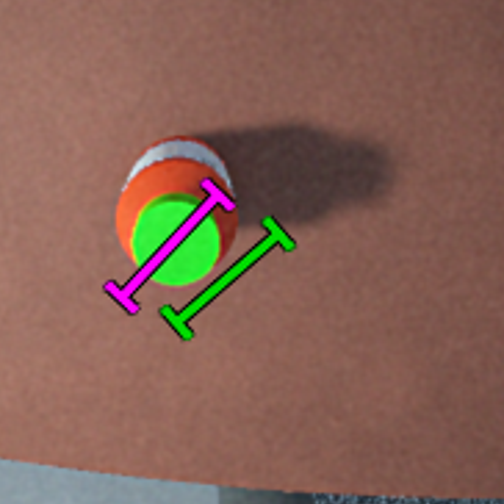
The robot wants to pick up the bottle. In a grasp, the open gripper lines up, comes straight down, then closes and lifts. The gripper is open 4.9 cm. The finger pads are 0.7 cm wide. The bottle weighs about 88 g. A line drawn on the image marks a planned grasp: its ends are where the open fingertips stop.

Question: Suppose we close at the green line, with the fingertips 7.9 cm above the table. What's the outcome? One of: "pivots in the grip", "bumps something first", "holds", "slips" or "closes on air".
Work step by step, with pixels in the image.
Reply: Open fingertips: [176, 322] and [278, 233]
Way in: clear.
Between the pads: nothing. They close 0.8 cm to the side of it.
Answer: closes on air
